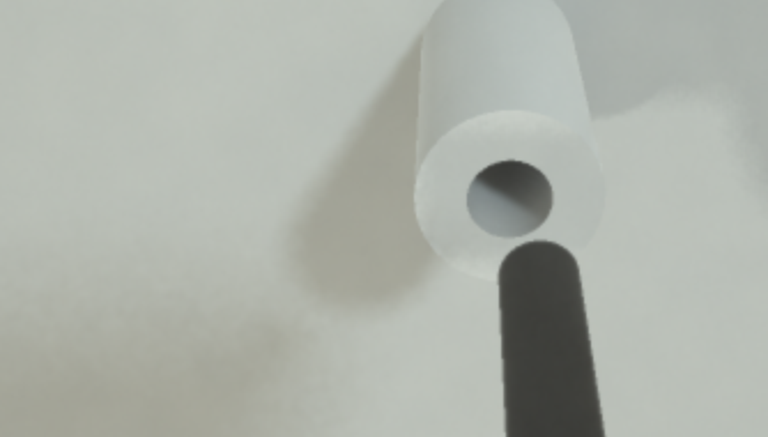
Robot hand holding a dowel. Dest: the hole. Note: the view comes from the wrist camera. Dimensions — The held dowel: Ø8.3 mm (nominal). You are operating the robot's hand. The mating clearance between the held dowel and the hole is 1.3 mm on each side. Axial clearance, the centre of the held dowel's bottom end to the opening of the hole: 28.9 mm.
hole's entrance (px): (509, 199)
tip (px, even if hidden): (538, 271)
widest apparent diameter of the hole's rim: 87 px
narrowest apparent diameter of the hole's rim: 77 px
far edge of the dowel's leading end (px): (540, 296)
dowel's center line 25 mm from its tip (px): (553, 416)
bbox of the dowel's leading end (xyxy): [508, 245, 567, 296]
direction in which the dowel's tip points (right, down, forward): [-0.01, -0.56, 0.83]
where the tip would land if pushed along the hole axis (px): (524, 148)
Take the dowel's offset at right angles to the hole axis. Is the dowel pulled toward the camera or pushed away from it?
pulled
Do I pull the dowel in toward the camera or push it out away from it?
Push it out away from the camera, 7 mm.
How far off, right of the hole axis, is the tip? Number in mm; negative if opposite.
2
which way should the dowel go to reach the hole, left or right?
left
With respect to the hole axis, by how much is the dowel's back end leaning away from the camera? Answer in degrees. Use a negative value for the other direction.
-1.2
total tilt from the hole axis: 1.3°
